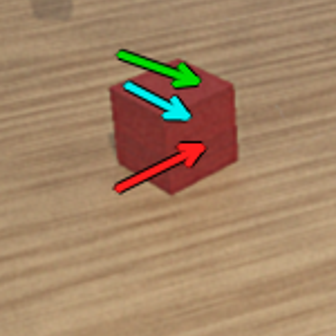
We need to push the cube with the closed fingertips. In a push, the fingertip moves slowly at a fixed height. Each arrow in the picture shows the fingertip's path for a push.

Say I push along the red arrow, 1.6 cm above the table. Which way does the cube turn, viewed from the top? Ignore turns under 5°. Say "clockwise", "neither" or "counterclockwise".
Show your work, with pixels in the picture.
The push goes from (118, 188) to (200, 147).
In the picture, it goes mostly right.
The center of mass is at (174, 124). Projected to the push's height, it's at (175, 133).
The push's line passes below the center of mass.
Pushing right, below the center of mass, turns it counterclockwise.
Answer: counterclockwise
